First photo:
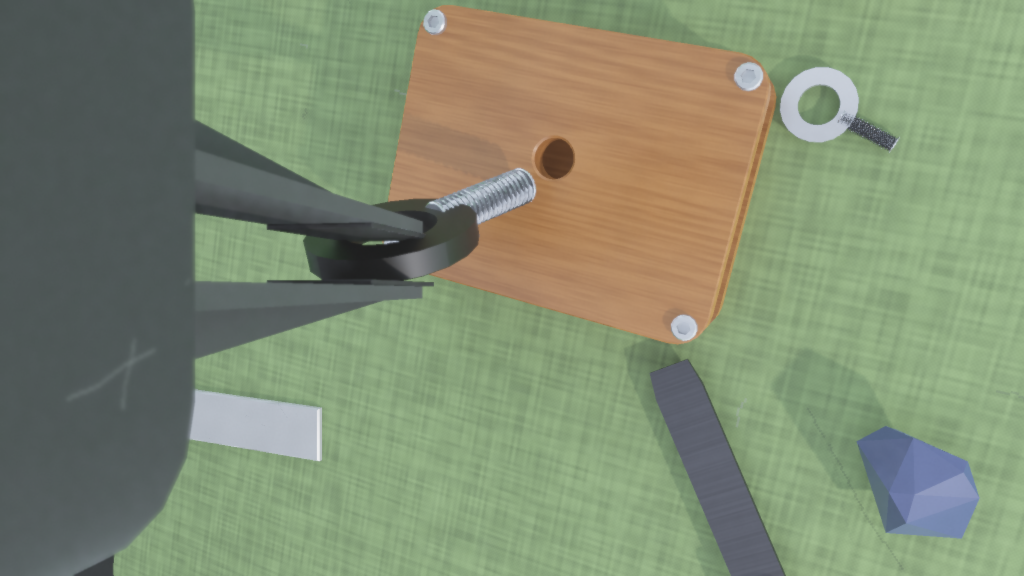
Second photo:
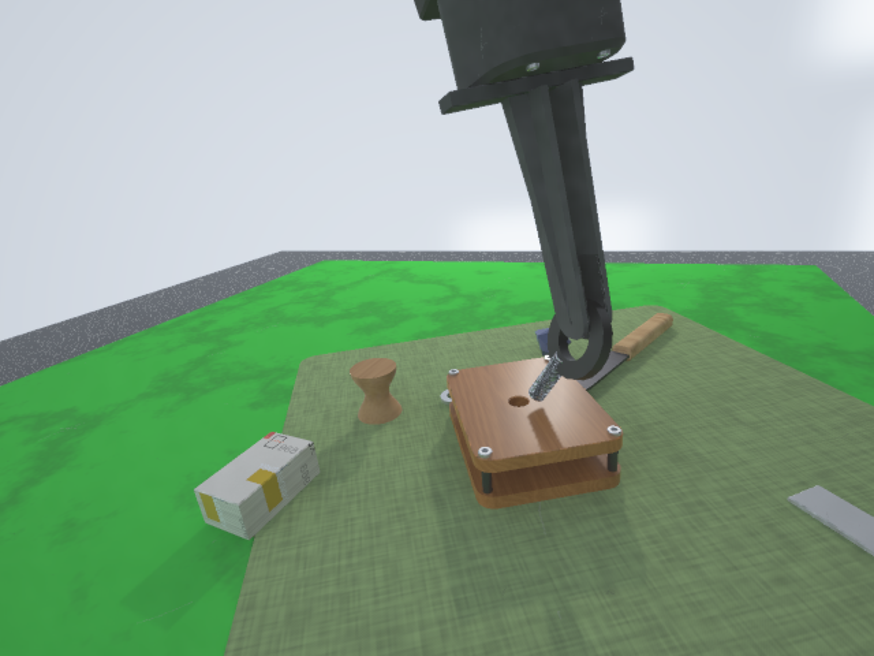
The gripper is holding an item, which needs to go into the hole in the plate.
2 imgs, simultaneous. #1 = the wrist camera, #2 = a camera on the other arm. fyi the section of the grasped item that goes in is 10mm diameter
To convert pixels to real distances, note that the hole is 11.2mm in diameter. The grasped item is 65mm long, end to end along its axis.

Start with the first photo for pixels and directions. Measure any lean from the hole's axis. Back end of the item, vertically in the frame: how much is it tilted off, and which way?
19°, down
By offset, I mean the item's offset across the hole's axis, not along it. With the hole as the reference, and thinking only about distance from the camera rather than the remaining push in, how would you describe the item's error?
Further from the camera than the target
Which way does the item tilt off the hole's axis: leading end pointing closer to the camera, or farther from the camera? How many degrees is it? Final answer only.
26° closer
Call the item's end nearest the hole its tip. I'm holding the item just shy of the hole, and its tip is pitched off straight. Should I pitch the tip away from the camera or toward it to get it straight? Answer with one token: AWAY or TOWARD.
AWAY
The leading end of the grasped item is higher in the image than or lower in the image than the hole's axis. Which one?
Lower
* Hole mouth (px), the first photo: [553, 158]
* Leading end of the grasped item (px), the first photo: [523, 185]
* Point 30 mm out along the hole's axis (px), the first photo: [513, 153]
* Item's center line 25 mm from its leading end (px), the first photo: [453, 213]
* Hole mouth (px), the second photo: [518, 401]
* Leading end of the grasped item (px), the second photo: [535, 395]
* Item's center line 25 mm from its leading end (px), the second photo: [558, 364]
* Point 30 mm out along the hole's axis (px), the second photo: [517, 353]
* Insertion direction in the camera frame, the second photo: [0.09, 0.93, 0.36]
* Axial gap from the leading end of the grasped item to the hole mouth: 5 mm
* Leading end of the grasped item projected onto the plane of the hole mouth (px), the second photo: [535, 403]
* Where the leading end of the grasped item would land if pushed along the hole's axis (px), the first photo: [530, 185]
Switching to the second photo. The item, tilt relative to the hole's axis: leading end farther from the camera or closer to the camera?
Farther
